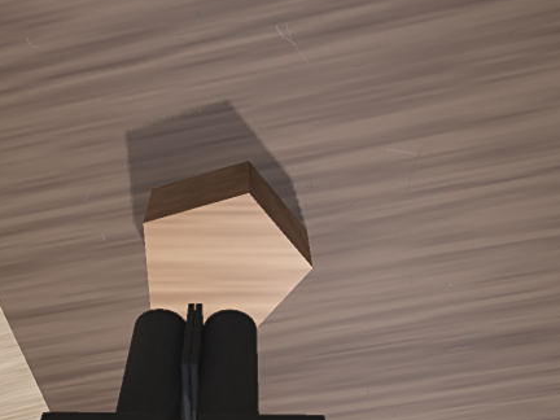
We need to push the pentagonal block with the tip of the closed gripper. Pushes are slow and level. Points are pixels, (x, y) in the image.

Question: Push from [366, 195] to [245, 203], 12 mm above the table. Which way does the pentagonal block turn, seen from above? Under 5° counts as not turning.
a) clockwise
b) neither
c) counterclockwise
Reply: c
